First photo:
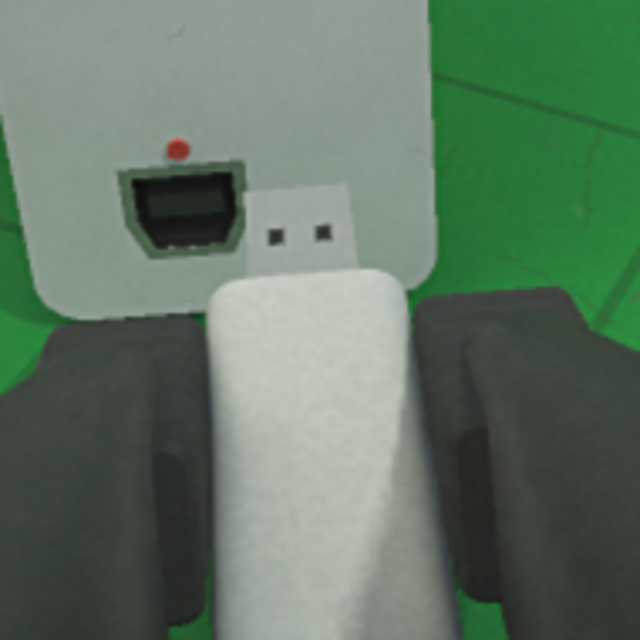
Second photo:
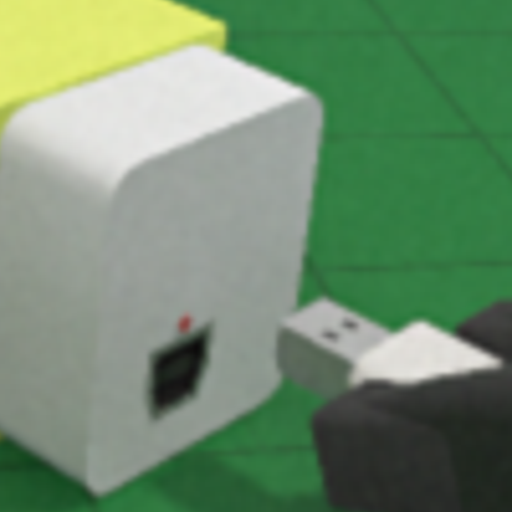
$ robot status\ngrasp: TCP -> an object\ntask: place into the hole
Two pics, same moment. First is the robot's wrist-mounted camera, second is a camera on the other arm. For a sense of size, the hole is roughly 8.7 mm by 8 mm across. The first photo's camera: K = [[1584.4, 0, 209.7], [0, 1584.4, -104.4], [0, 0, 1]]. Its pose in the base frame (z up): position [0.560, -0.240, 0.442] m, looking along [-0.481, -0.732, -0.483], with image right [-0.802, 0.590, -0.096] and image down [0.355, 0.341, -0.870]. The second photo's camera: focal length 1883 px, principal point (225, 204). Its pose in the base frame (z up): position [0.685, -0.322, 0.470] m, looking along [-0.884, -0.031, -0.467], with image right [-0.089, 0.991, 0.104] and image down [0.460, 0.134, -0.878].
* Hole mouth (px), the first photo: (186, 211)
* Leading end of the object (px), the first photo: (298, 221)
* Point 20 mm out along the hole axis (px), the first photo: (185, 387)
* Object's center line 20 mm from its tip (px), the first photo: (316, 418)
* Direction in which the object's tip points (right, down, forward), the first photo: [-0.01, -0.49, 0.87]
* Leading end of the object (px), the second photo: (296, 336)
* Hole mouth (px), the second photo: (178, 373)
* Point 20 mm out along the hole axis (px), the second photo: (315, 452)
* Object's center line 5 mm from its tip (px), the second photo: (331, 355)
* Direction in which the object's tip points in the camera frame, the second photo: [-0.75, -0.38, 0.54]
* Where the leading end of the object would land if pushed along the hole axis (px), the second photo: (237, 304)
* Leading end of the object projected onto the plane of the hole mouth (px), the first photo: (292, 151)
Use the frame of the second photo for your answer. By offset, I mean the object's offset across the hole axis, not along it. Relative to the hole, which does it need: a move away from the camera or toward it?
toward
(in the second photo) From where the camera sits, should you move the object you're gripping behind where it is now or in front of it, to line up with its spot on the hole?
In front
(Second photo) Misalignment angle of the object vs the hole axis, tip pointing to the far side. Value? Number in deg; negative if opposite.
0
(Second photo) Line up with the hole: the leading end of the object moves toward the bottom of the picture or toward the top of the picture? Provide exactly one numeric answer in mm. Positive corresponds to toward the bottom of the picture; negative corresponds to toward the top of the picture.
10.1
